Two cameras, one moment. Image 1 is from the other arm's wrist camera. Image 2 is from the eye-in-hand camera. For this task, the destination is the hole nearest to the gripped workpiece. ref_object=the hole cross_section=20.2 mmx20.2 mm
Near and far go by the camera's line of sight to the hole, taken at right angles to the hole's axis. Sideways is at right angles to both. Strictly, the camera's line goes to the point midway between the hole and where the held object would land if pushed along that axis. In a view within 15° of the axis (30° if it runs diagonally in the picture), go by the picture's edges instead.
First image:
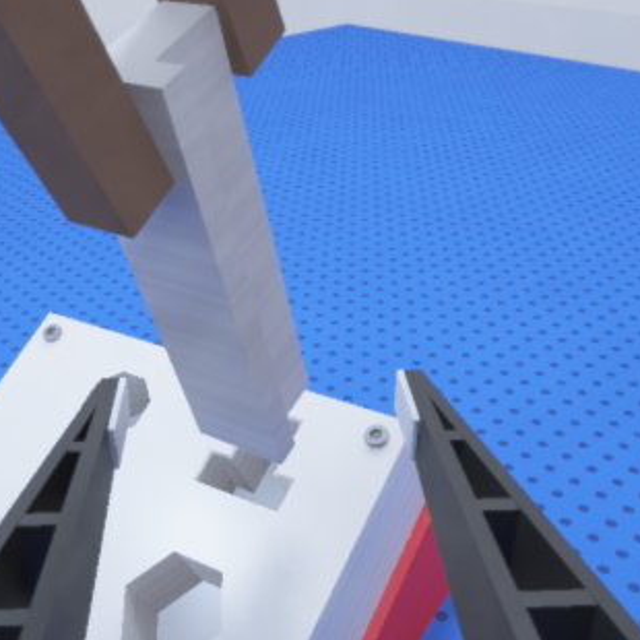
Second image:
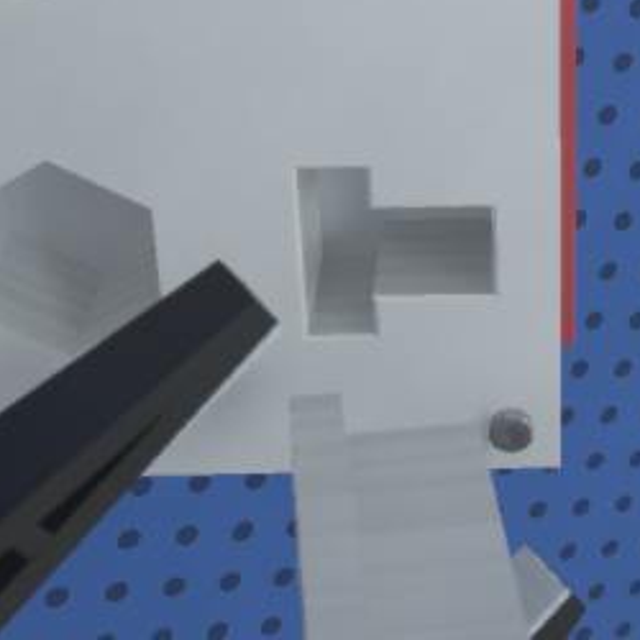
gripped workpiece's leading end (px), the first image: x=265, y=412
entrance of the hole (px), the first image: x=257, y=454
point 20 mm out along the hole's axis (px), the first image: x=226, y=404
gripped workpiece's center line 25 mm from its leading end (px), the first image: x=235, y=315
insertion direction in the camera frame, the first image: [0.28, 0.53, 0.80]
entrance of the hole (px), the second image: x=397, y=254
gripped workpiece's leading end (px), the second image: x=386, y=464
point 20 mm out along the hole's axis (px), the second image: x=385, y=361
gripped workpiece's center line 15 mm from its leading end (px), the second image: x=402, y=571
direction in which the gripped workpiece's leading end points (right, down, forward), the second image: [-0.18, -0.39, 0.90]
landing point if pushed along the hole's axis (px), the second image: x=398, y=334
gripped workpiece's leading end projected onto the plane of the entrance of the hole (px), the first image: x=297, y=469
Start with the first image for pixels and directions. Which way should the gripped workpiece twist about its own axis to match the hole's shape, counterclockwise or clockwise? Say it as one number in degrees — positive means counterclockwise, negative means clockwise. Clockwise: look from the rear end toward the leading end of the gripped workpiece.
1
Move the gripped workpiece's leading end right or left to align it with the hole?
left
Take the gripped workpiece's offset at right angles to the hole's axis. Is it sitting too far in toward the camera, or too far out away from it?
Too far in toward the camera
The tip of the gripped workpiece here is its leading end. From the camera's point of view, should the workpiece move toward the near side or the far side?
Toward the far side.
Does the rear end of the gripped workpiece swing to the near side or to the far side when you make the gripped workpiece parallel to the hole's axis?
near side
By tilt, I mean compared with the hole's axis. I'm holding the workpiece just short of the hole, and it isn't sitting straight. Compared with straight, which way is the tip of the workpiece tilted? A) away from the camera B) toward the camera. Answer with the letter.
B
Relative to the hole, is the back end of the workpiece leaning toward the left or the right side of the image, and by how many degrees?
Toward the right side, 8 degrees
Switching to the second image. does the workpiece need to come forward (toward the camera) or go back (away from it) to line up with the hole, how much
forward, 9.9 mm
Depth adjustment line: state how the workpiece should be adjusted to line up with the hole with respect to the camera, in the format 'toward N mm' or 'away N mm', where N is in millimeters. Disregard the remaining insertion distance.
toward 9.9 mm
